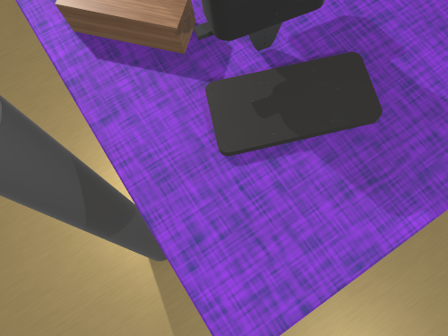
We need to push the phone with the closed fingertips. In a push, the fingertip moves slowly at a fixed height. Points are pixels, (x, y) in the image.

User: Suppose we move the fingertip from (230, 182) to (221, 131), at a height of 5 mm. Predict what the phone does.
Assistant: It slides, and turns clockwise by about 15° (seen from above).

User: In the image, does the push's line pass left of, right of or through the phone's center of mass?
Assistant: Left of it
